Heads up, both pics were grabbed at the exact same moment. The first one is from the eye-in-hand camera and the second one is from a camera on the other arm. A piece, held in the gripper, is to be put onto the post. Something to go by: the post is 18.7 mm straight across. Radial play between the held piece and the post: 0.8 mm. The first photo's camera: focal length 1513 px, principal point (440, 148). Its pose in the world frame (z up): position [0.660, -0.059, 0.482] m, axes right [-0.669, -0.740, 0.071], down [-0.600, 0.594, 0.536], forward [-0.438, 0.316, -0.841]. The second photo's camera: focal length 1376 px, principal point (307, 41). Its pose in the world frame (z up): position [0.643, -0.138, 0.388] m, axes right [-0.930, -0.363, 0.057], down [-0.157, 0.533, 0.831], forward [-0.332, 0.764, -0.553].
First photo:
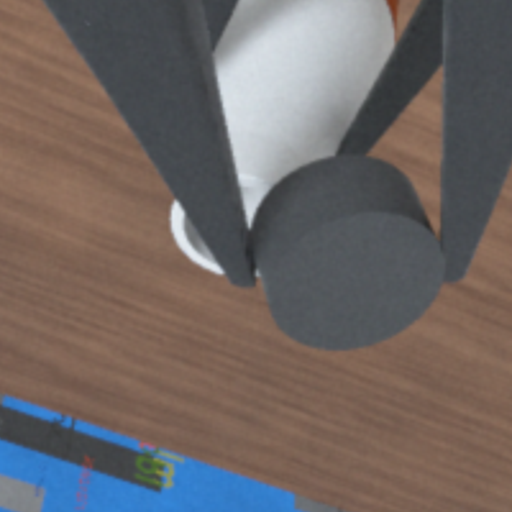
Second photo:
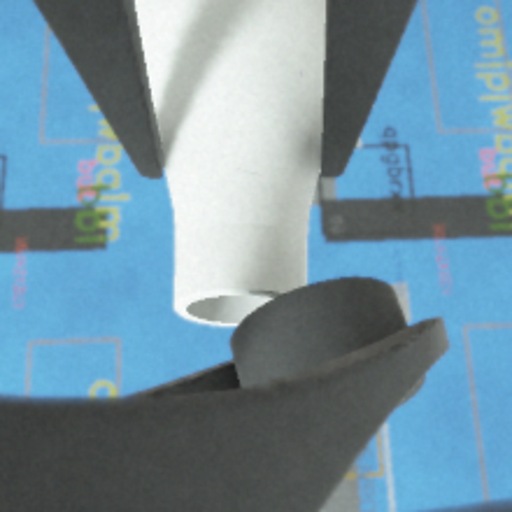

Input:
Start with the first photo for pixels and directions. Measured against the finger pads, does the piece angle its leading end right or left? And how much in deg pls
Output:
15° left
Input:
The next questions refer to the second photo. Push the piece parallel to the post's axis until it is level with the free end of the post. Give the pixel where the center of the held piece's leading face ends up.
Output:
(312, 288)
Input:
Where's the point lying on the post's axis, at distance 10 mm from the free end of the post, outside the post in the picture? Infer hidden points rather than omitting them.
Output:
(239, 382)
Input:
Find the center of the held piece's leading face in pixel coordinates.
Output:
(312, 318)
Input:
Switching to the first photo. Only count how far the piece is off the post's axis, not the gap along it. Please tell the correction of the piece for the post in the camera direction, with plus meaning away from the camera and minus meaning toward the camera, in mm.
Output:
+7.5 mm
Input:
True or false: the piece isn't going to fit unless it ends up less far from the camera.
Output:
False
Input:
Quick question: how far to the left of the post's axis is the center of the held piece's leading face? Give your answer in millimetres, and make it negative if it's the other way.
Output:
-12.5
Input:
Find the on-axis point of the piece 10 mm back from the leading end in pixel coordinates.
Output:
(353, 272)
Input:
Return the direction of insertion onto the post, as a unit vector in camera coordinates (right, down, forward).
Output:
[0.03, -0.61, 0.79]
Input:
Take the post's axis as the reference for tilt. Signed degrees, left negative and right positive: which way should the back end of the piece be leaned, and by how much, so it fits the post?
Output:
-18°
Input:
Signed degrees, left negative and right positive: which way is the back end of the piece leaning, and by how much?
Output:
+18°
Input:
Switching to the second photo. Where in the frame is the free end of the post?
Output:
(240, 310)
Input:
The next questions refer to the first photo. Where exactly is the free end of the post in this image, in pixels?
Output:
(239, 229)
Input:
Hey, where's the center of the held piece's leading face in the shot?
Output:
(335, 223)
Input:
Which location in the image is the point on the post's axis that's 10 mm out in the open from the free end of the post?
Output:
(228, 279)
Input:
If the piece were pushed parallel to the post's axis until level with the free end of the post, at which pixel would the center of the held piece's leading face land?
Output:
(338, 203)
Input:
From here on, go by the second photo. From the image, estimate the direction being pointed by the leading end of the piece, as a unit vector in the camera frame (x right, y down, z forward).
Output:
[-0.29, -0.79, 0.54]
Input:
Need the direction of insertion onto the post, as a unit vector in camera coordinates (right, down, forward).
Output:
[-0.01, -0.90, 0.44]
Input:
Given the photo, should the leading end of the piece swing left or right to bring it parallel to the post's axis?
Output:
right
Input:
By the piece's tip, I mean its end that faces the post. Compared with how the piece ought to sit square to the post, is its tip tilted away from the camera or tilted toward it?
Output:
Away from the camera
